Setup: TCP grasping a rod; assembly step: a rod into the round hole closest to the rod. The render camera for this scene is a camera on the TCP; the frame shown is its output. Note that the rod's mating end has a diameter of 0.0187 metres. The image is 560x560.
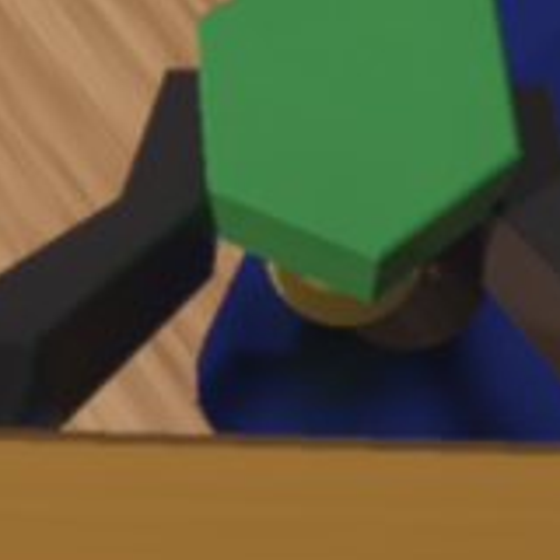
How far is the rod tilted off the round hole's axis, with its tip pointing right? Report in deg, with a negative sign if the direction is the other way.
-1
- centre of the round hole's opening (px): (408, 263)
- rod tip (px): (345, 246)
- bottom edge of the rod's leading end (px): (342, 325)
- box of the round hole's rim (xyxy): [323, 182, 491, 349]
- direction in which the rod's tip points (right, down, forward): [-0.10, 0.40, 0.91]
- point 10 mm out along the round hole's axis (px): (412, 244)
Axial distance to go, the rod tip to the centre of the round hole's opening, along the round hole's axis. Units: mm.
Can't tell exactly from nearly end-on: about 3 to 22 mm. A look from the side would help.
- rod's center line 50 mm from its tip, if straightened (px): (349, 111)
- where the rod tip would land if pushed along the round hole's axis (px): (344, 261)
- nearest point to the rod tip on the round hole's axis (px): (411, 248)
